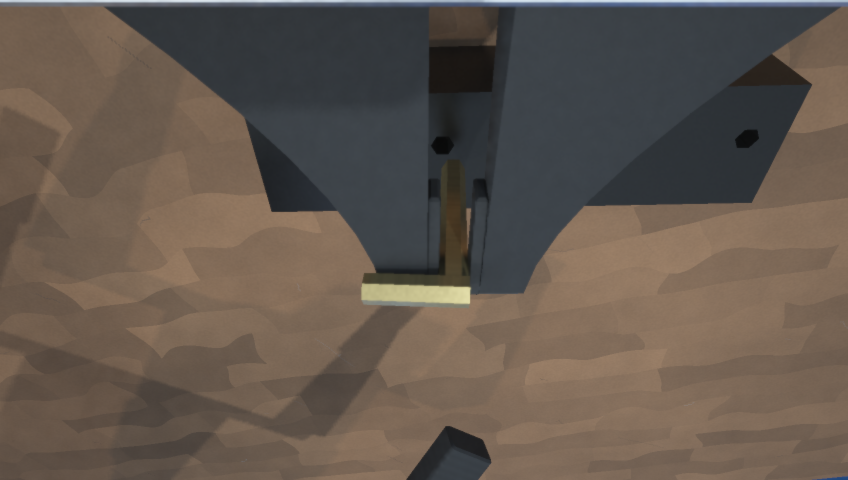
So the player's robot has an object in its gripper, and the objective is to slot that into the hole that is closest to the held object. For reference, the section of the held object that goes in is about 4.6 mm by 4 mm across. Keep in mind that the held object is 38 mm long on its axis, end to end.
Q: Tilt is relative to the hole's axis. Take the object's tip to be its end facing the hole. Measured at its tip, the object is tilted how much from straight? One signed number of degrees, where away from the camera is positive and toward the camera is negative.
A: +5°
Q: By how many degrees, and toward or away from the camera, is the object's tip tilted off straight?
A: 5 degrees, away from the camera.
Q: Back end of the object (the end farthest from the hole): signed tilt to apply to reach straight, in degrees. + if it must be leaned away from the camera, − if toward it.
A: 5°
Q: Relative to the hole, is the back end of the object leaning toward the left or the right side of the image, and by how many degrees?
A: Toward the left side, 2 degrees
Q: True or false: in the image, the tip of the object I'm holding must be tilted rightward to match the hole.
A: False
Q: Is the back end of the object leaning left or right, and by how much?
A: Left, 2°
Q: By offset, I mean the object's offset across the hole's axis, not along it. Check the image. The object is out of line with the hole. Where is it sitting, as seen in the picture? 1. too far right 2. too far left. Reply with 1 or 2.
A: 1
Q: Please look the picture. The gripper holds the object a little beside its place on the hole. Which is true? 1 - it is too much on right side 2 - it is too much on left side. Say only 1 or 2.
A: 1
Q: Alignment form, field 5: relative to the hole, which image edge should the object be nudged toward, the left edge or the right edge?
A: Left edge
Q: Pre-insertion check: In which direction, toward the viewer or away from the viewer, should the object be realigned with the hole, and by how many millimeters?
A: Toward the viewer, 1.8 mm
